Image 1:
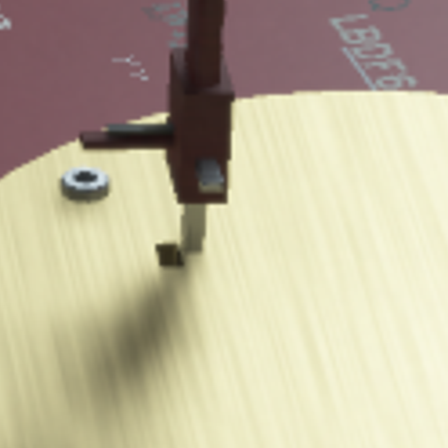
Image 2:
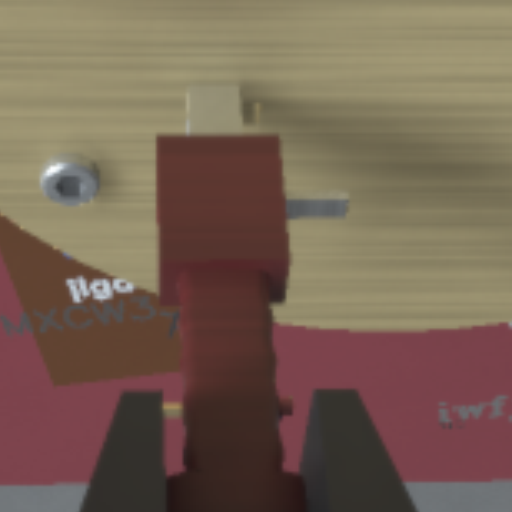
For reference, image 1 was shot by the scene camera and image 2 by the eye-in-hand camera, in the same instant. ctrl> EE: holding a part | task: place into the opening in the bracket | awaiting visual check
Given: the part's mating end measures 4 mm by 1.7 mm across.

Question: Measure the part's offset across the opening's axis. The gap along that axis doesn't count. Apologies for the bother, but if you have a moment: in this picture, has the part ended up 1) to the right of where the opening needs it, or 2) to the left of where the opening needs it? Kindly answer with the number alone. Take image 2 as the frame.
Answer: 2
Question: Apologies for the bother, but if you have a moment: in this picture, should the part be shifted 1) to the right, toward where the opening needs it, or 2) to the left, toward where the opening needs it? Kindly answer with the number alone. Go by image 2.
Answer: 1
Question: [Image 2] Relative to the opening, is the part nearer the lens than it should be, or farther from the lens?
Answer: Nearer
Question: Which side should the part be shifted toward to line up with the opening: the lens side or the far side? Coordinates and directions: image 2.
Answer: the far side
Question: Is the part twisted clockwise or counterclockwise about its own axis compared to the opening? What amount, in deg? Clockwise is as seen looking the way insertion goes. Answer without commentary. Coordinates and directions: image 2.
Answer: 0°
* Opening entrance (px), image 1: x=169, y=255
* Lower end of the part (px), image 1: x=192, y=243
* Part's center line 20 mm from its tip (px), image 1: x=203, y=55
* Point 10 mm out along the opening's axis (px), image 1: x=174, y=162
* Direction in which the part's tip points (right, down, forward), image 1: [0.05, 0.84, 0.54]
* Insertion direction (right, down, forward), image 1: [0.05, 0.84, 0.54]
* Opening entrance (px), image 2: x=230, y=114
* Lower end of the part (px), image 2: x=213, y=93
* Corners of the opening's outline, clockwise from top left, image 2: x=201, y=102, x=261, y=102, x=258, y=125, x=200, y=125
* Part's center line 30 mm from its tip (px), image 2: x=231, y=421
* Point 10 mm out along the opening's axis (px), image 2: x=236, y=210
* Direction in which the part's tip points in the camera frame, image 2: [-0.02, -0.85, 0.53]
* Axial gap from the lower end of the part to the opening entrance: 0.4 mm
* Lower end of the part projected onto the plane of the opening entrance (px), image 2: x=212, y=90
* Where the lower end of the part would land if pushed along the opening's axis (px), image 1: x=192, y=246
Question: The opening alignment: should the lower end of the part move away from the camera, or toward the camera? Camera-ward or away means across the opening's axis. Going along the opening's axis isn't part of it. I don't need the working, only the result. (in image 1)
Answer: Toward
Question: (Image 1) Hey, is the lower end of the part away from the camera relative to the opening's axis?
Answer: Yes
